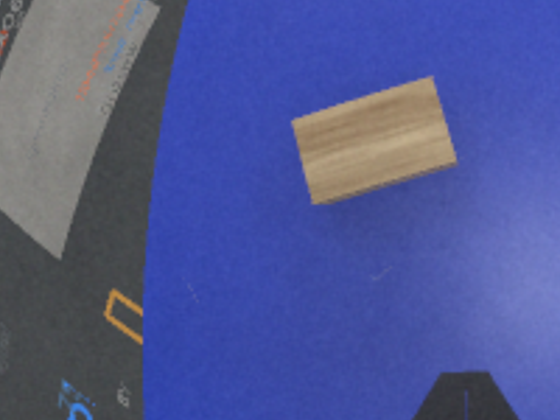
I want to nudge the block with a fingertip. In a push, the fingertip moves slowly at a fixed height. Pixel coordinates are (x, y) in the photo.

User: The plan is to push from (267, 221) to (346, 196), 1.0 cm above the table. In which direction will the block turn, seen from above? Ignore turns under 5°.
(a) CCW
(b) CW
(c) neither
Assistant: a
